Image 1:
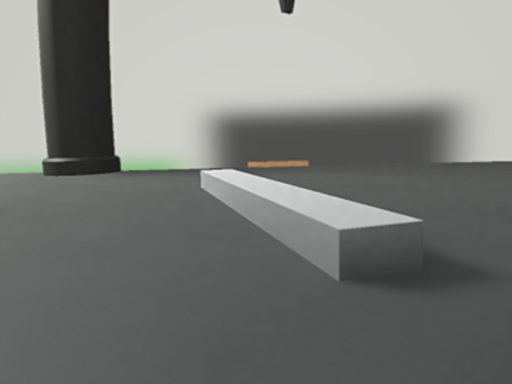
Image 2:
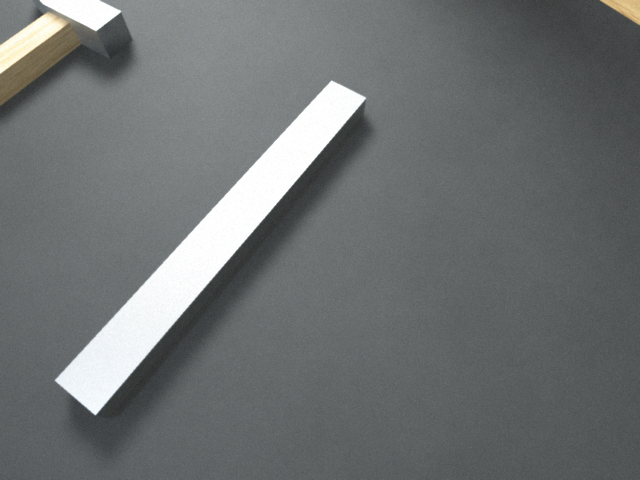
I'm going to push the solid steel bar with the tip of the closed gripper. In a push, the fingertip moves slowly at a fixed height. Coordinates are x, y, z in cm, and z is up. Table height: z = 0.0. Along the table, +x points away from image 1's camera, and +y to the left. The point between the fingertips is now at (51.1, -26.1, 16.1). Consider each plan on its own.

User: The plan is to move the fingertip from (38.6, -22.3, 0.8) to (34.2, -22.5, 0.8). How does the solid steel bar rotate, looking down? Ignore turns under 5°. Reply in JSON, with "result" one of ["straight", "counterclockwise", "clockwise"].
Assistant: {"result": "straight"}

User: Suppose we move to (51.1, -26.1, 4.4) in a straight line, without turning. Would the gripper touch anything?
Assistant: No

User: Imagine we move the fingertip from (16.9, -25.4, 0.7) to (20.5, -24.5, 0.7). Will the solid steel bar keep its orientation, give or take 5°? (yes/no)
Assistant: yes

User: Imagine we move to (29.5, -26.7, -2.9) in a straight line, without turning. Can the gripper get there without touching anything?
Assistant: No

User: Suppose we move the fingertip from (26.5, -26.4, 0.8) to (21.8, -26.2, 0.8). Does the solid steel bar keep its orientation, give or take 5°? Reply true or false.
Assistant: true
